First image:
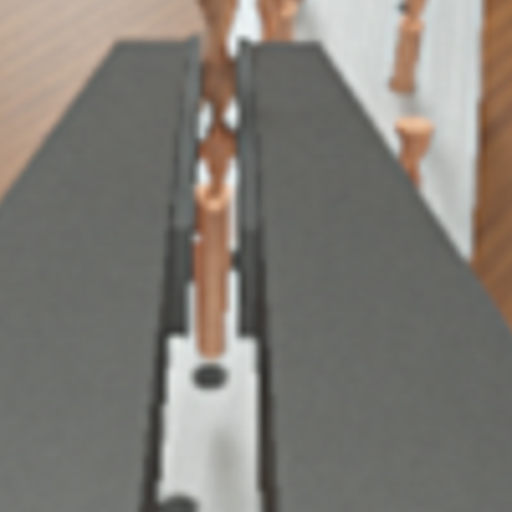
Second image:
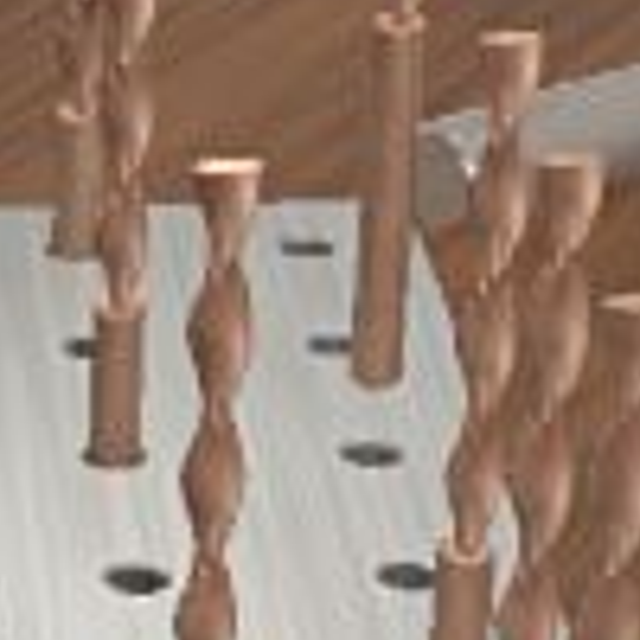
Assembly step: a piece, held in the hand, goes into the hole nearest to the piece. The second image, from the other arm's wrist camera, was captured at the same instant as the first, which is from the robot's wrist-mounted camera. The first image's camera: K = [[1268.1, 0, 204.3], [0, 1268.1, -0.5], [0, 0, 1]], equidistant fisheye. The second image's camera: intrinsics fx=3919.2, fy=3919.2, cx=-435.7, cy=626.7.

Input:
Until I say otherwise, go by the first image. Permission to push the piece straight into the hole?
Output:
Yes. It's lined up and straight, so slide it straight in.
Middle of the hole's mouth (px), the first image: [210, 375]
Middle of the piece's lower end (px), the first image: [211, 349]
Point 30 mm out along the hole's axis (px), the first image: [213, 200]
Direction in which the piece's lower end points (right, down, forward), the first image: [-0.01, 0.78, 0.63]
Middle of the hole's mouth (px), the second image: [371, 451]
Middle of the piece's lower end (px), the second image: [374, 380]
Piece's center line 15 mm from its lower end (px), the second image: [389, 176]
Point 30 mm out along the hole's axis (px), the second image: [401, 40]
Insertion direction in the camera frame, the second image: [0.03, 0.87, 0.49]
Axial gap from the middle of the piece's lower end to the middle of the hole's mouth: 5.4 mm
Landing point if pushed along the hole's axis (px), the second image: [369, 451]
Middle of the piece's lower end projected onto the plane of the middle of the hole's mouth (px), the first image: [210, 376]
